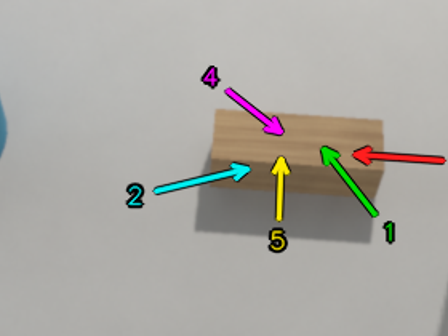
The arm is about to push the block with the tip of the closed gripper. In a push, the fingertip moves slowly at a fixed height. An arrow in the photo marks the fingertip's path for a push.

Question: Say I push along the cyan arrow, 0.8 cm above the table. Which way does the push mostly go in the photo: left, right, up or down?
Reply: right

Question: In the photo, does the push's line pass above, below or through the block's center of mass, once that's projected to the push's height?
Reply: Through it

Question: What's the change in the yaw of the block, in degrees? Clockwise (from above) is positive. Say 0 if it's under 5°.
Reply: 0
